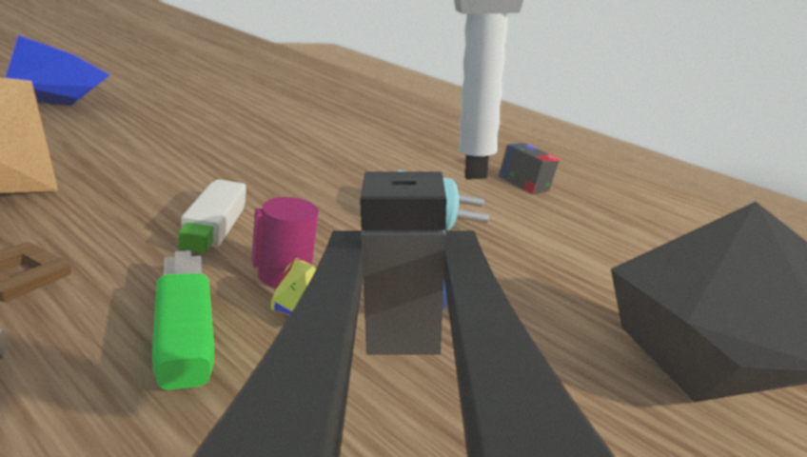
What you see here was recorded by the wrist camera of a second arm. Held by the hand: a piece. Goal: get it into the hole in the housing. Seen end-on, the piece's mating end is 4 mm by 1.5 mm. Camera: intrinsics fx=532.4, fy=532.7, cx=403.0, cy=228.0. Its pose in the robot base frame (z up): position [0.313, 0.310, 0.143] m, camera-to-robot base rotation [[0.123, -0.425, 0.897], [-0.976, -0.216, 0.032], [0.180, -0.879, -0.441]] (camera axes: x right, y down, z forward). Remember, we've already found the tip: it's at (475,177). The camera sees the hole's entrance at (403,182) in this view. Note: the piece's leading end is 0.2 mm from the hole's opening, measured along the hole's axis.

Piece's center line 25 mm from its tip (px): (485,31)
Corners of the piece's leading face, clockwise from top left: (463,176), (485,175), (487,179), (465,180)
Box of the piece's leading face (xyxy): [463, 175, 487, 180]
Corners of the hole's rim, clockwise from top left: (390,180), (416,180), (416,185), (390,185)
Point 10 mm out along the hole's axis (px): (403,127)
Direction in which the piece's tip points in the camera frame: [0.00, 0.89, 0.46]
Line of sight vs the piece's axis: 68°
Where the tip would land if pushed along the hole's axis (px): (475,178)
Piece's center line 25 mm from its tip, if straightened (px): (485,31)
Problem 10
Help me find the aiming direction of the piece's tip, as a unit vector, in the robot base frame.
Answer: [0.04, -0.18, -0.98]
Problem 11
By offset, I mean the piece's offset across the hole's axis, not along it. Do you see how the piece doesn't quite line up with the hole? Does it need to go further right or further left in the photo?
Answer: It needs to go further left.
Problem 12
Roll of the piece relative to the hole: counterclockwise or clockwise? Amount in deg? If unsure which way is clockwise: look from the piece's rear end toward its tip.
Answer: Counterclockwise, 7°
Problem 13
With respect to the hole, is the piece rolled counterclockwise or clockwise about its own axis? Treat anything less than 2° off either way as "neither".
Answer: Counterclockwise
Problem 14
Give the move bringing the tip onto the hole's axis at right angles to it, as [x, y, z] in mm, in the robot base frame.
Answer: [-3.6, 12.5, -2.4]
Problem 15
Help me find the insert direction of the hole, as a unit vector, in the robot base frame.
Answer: [0.04, -0.18, -0.98]
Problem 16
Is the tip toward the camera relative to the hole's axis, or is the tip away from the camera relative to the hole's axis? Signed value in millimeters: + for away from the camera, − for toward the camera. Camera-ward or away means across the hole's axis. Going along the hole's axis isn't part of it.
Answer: 2.9
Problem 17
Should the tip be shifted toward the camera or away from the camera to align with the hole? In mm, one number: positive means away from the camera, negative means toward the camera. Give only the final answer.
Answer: -2.9
